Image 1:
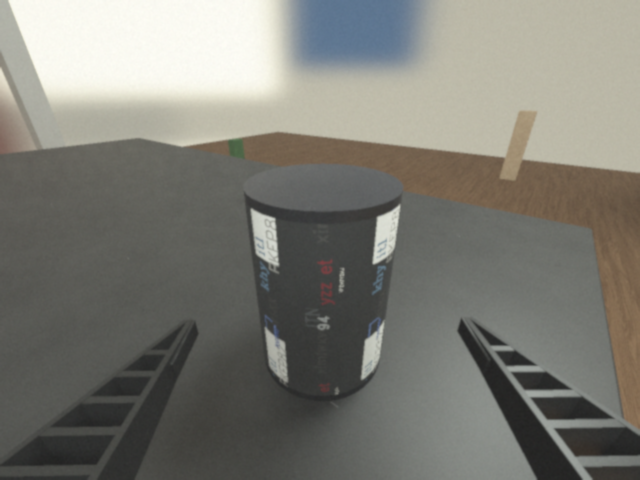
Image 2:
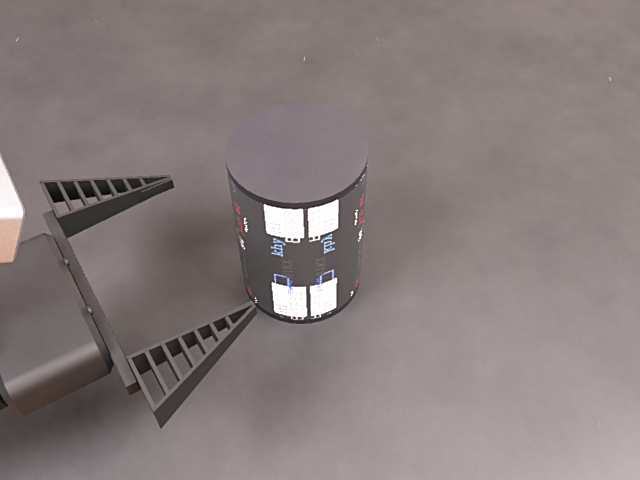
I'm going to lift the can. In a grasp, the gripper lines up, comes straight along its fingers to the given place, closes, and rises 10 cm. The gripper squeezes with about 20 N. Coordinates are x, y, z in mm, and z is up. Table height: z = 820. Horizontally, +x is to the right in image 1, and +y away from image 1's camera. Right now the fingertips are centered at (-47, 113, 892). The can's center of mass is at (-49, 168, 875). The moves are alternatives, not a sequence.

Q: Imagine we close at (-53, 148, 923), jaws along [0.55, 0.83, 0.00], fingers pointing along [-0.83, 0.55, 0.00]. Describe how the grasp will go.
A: A finger hits the can on the way in.

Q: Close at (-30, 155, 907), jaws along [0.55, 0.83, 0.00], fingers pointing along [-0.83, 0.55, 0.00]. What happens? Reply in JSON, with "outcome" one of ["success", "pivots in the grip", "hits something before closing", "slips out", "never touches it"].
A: {"outcome": "slips out"}

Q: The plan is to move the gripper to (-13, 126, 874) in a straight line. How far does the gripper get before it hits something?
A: All the way
